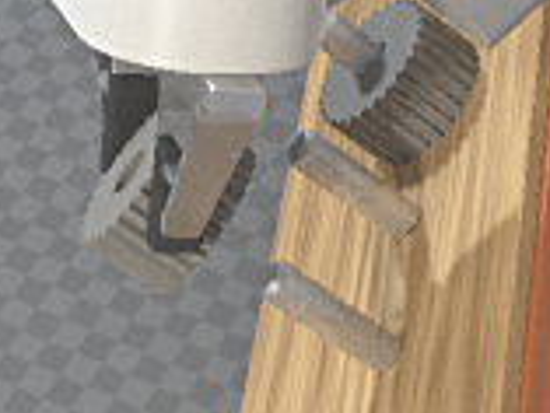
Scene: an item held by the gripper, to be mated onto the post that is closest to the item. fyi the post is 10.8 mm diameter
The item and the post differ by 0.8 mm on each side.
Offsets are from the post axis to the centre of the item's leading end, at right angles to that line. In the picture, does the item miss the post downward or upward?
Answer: It misses upward in the picture.
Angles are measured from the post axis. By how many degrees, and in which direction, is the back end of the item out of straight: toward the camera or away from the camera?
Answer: 9.0°, away from the camera
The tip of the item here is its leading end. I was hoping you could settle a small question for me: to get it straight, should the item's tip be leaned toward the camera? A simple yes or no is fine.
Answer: No
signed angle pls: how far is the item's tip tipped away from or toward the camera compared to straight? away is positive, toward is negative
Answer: -9.0°
